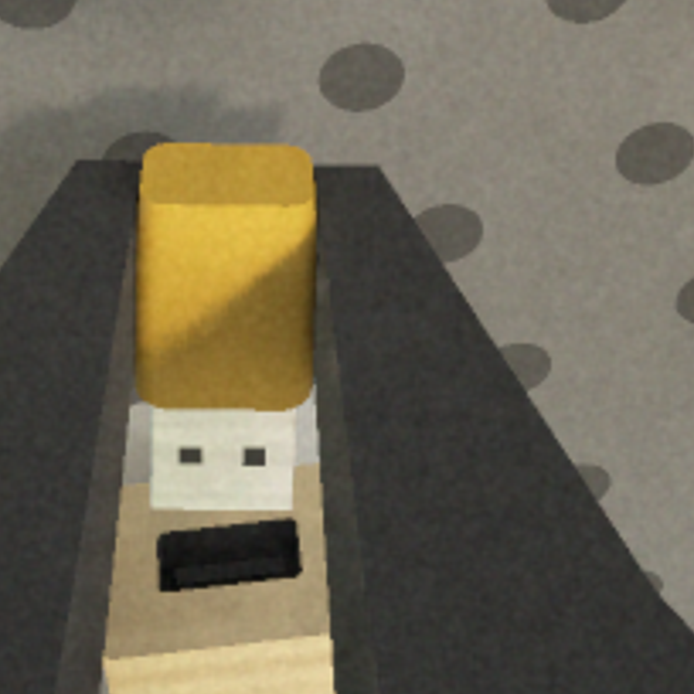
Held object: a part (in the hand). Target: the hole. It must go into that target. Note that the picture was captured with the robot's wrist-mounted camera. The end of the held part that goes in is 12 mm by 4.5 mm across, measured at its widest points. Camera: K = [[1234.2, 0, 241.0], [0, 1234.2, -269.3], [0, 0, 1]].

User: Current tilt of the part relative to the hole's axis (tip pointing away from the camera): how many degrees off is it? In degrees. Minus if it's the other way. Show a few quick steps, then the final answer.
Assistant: If it were straight, the part would be seen about 34° from end-on
It's seen about 45° from end-on
Its rear end leans 45 - 34 = 11° further from the camera, so its tip points nearer to the camera
Answer: -11
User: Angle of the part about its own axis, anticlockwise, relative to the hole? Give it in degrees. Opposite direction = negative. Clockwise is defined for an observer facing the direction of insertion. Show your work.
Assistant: Across its tip, its midline runs from (152, 489) to (291, 491)
Matched to the hole, that would run from (151, 492) to (291, 487)
So it's rolled about 4° clockwise
Answer: -4
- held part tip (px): (221, 490)
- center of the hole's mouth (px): (228, 554)
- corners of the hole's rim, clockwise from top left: (157, 533), (296, 517), (303, 576), (157, 593)
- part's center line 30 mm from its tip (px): (227, 181)
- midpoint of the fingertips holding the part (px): (226, 219)
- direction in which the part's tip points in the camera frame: [-0.02, 0.97, 0.24]
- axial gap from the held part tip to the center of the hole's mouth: 8.9 mm
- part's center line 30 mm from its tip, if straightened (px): (191, 235)
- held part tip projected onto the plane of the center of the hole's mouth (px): (229, 554)
